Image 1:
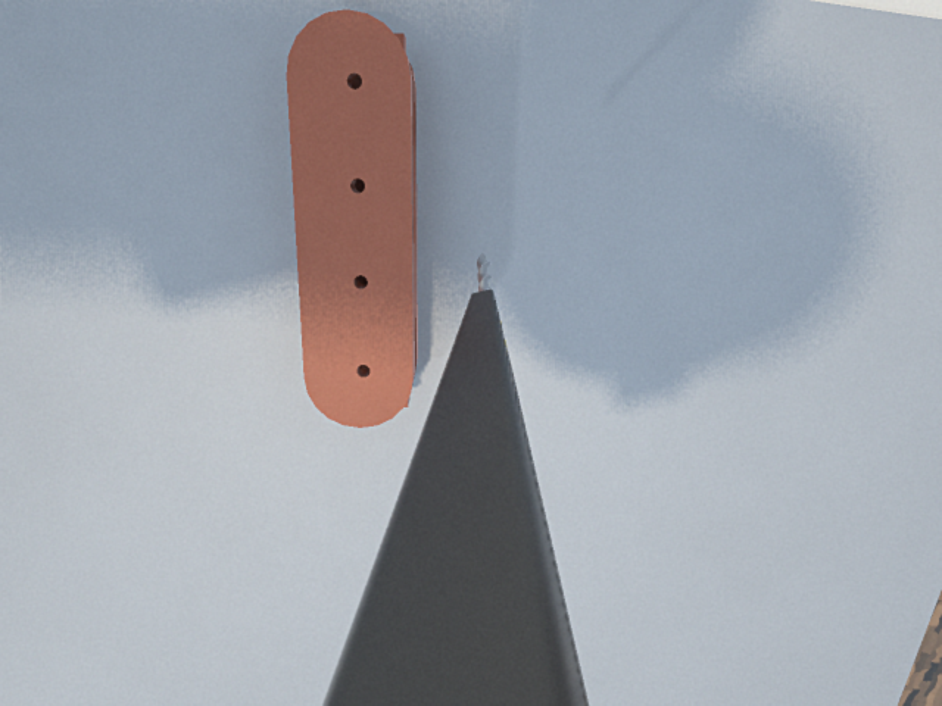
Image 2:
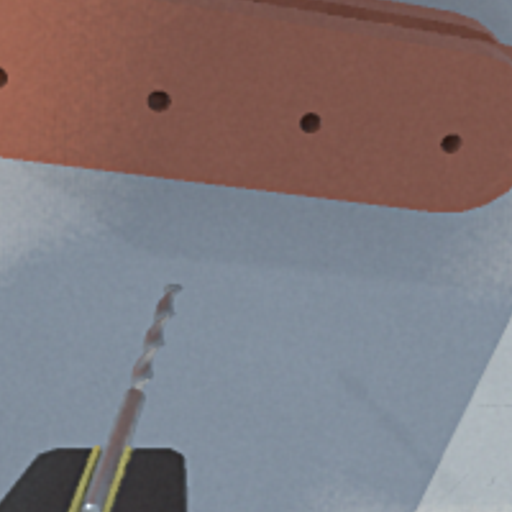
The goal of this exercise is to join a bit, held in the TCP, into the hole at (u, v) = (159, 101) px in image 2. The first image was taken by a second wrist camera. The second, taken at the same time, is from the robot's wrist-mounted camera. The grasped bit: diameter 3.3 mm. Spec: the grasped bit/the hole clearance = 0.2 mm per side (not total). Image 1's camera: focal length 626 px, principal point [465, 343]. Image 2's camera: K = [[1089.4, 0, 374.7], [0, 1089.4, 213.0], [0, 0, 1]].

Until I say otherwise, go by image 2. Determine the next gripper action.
Tilt the bit's back end 12° to the right and 2° away from the viewer, pivoting on its leading end. Move the bit 2 mm to the left and 32 mm toward the viewer. Then slide it straight in.
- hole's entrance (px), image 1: [360, 282]
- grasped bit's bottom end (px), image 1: [483, 259]
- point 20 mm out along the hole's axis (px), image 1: [347, 297]
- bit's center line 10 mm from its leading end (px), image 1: [484, 274]
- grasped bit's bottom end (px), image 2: [173, 287]
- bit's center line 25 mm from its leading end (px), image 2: [141, 378]
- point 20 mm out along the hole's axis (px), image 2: [159, 161]
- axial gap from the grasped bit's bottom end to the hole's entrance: 4 mm
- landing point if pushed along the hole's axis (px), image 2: [173, 274]
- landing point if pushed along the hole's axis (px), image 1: [482, 257]
